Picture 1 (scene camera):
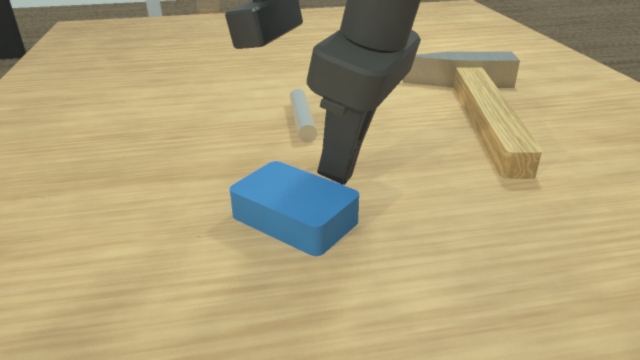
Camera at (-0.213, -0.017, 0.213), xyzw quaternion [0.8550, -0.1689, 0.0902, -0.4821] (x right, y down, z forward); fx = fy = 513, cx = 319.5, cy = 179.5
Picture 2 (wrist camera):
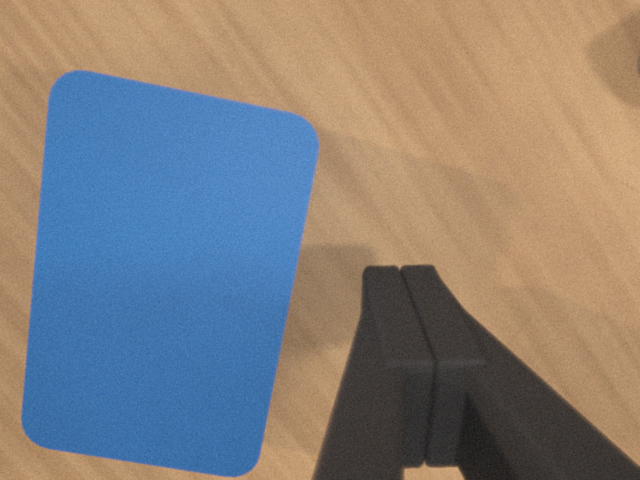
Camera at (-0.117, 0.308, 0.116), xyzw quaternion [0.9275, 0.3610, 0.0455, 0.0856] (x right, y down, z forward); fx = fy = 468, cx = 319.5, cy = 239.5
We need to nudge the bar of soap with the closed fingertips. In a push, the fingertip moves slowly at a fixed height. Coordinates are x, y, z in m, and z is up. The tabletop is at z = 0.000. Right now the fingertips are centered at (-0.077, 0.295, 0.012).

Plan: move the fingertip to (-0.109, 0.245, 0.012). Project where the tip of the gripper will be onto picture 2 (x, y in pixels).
(156, 372)

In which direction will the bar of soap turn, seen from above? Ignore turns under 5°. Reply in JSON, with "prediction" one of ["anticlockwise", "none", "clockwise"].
{"prediction": "clockwise"}
